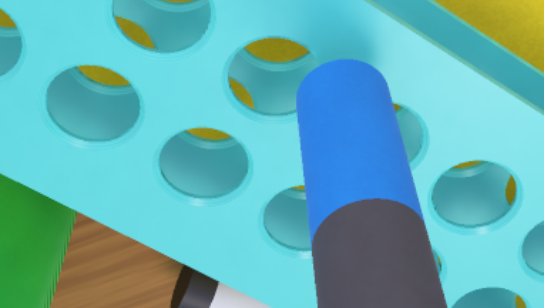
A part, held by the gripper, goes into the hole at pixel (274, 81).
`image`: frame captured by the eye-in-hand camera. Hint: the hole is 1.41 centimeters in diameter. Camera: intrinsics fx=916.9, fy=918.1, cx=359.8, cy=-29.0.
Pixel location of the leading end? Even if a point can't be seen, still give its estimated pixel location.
(341, 91)
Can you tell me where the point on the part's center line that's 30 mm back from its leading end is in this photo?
(368, 237)
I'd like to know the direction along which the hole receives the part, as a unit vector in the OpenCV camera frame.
[-0.04, -0.45, 0.89]
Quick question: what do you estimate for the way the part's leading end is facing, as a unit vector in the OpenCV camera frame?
[-0.12, -0.45, 0.88]
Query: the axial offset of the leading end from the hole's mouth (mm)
4 mm
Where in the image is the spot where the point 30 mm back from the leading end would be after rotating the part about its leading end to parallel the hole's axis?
(348, 237)
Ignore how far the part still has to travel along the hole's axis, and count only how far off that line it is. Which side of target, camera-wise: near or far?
Near.
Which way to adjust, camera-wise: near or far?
Far.
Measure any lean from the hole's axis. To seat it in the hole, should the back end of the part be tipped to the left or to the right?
left
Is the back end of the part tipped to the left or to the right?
right
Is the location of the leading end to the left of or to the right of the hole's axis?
Right
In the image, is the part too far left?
No
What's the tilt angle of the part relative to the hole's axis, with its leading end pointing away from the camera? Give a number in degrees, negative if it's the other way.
0
